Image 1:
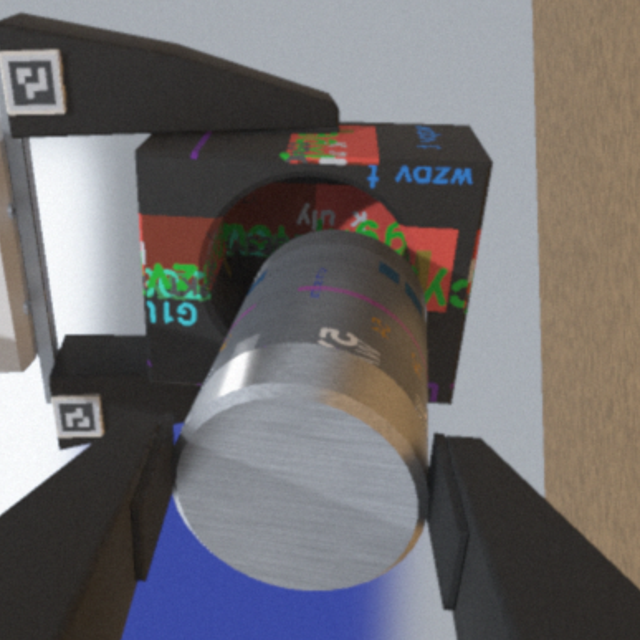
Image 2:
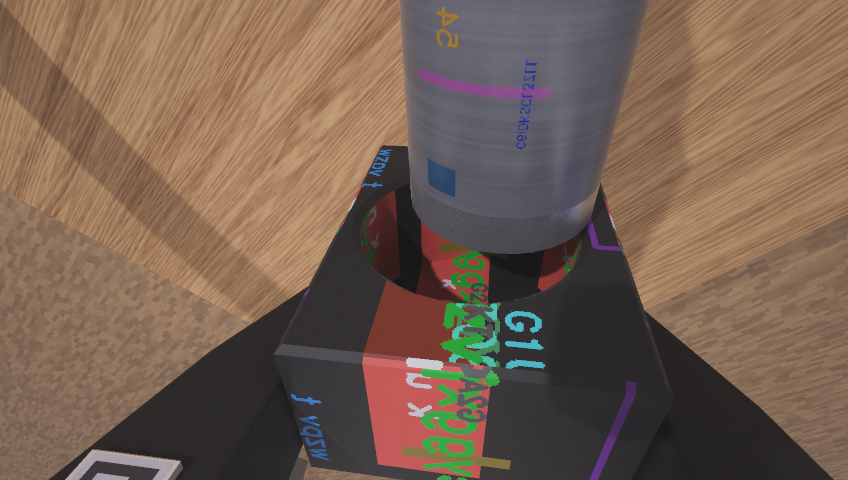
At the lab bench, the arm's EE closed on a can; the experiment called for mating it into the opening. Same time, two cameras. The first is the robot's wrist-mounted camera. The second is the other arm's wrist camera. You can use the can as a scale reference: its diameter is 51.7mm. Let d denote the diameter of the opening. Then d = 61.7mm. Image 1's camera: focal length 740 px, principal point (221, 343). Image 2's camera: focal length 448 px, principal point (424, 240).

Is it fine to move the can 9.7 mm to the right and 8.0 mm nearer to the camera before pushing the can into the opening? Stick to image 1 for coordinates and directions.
Not yet. That move goes the wrong way. Tilt the can's rear end 5° to the right, pivoting on its leading end. Move the can 9.7 mm to the left and 8.0 mm nearer to the camera. Then push it straight in.

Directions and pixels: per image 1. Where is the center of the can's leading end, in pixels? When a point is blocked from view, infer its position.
(336, 309)

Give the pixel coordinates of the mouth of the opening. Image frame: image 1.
(306, 280)

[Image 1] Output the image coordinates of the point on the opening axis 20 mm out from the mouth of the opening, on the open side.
(302, 309)

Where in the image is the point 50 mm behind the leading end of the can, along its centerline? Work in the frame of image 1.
(316, 397)

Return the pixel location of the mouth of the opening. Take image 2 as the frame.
(469, 221)

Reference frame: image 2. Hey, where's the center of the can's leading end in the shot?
(499, 198)

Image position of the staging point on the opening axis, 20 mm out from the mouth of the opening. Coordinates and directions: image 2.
(472, 156)

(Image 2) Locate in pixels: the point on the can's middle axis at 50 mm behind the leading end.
(517, 14)

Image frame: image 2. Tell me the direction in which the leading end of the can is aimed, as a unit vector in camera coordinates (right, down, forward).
[0.03, 0.75, 0.66]

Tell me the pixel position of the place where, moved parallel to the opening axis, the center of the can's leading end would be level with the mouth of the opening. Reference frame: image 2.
(498, 204)

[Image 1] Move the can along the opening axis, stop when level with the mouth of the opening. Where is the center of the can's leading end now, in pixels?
(336, 306)

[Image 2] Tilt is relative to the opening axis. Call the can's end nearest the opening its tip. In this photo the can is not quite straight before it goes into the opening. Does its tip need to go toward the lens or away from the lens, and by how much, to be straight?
Toward the lens, 5°
